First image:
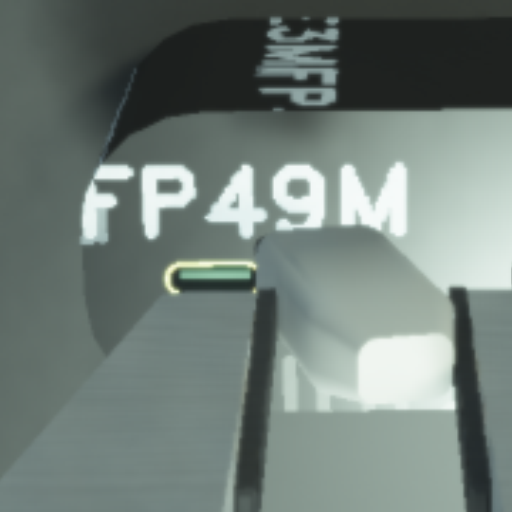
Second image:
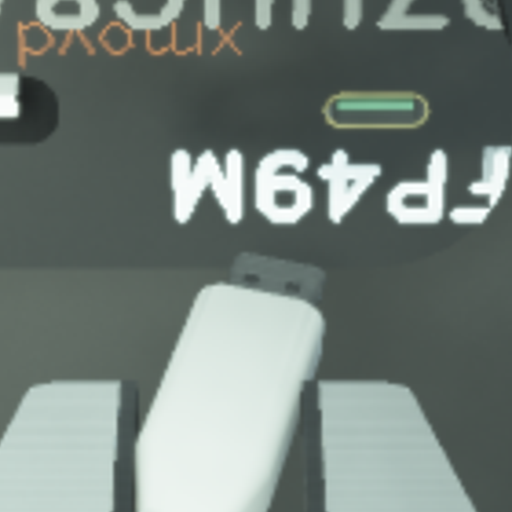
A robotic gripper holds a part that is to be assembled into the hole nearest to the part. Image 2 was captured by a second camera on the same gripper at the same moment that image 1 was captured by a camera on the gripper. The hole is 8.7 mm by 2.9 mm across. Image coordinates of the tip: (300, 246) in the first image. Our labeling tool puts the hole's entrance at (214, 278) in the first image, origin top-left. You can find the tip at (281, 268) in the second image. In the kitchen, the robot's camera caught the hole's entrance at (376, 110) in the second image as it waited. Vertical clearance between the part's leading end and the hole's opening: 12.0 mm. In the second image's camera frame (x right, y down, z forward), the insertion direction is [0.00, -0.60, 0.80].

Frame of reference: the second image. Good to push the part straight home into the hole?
No. Tilt the part's back end 15.9° right and 6.9° closer to the camera, pivoting on its tip. Turn it 2.5° counterclockwise, as seen from its back end. Move the part 9.3 mm right and 8.0 mm closer to the camera. Then guide it straight in.

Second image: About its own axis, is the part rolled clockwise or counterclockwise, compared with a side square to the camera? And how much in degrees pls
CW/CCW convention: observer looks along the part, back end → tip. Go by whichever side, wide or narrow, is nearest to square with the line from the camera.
12.8° counterclockwise

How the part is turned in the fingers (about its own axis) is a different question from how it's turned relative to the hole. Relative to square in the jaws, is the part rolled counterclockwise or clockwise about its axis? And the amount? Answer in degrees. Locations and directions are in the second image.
1.4° clockwise

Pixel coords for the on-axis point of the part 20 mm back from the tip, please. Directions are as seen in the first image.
(361, 317)

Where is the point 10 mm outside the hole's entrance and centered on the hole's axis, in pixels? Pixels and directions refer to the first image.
(206, 327)

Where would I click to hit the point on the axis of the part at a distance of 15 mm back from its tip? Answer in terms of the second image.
(236, 386)

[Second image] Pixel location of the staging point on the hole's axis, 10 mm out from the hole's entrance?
(382, 169)

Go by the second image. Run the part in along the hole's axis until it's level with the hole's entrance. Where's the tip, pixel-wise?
(278, 195)

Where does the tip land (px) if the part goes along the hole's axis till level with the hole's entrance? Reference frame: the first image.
(304, 191)

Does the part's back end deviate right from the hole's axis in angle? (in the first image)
Yes
